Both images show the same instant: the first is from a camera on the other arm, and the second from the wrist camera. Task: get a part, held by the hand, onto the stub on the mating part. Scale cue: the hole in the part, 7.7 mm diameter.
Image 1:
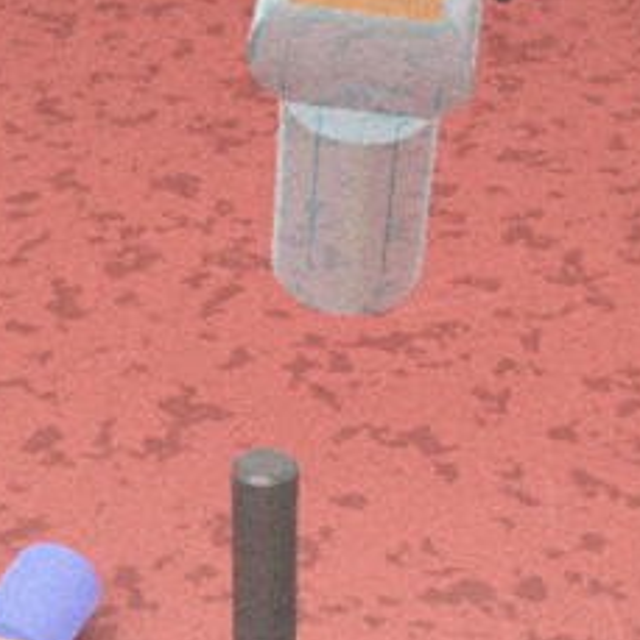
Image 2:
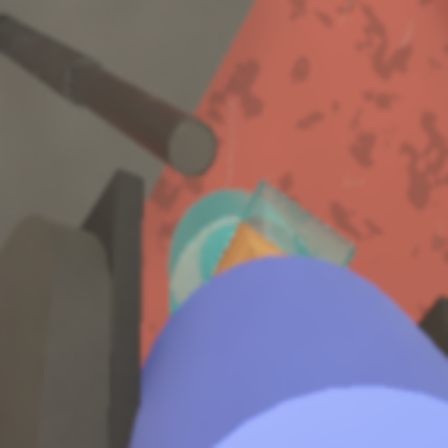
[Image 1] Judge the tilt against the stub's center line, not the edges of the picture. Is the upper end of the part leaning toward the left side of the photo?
No

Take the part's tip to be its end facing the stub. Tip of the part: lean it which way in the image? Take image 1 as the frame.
Right

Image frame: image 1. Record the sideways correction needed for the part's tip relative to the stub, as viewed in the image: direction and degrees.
Right, 2°

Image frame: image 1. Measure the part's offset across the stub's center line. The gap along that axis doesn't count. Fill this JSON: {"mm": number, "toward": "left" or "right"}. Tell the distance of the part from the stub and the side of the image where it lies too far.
{"mm": 8, "toward": "right"}

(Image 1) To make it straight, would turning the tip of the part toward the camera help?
Yes
